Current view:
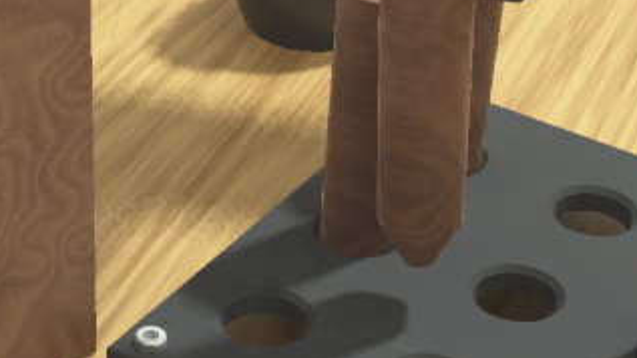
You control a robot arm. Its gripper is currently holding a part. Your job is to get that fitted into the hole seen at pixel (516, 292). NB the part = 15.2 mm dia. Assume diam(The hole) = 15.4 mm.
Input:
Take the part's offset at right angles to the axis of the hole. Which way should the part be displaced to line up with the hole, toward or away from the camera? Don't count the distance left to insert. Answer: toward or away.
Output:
away

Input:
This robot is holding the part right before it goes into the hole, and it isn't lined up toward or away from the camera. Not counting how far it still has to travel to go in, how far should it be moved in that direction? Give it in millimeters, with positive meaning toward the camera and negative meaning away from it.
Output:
-6 mm

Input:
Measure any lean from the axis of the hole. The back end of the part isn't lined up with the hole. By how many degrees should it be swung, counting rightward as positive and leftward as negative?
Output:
+4°

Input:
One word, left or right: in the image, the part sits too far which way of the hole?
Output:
left
